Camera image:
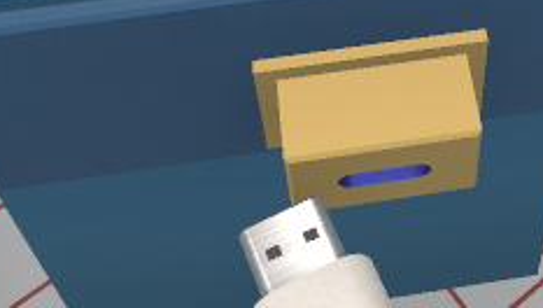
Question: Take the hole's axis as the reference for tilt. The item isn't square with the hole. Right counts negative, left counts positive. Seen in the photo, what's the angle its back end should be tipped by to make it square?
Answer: 17.3°
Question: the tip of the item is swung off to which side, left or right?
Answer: left
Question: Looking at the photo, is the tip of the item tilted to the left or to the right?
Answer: To the left.
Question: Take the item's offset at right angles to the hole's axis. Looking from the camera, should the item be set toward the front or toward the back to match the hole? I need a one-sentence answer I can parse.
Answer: It should be set toward the front.
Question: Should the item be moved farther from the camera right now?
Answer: No
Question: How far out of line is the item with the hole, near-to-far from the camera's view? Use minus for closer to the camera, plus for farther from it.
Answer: +2.4 mm
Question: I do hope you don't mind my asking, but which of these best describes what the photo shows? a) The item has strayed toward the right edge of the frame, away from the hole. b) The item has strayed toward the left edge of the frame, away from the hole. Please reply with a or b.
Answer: b
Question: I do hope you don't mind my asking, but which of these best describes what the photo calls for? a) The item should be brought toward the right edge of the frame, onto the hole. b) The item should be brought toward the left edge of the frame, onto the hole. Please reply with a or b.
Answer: a
